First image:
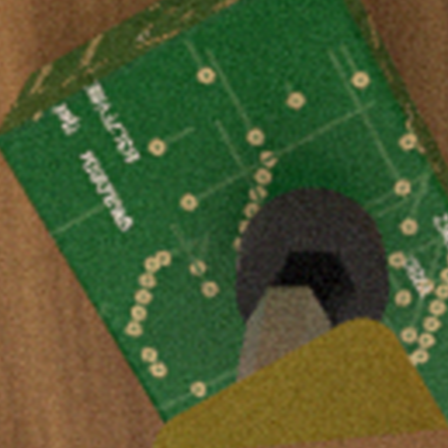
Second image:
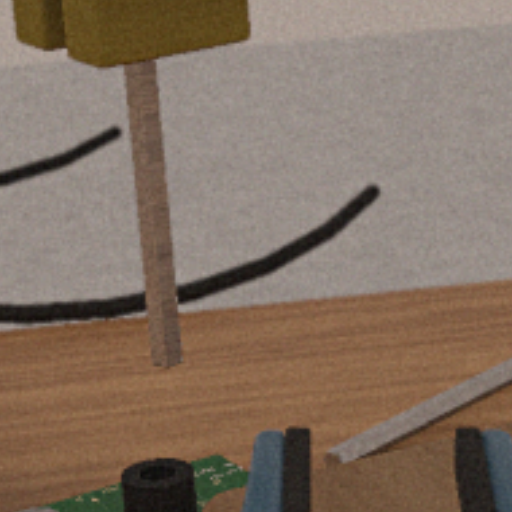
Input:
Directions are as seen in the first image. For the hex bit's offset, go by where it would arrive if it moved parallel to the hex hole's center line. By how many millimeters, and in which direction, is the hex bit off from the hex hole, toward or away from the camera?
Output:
3 mm toward the camera
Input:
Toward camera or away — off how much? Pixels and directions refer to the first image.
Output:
3 mm toward the camera.
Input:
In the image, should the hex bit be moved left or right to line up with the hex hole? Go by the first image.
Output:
Right
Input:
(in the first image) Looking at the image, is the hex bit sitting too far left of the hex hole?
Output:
Yes
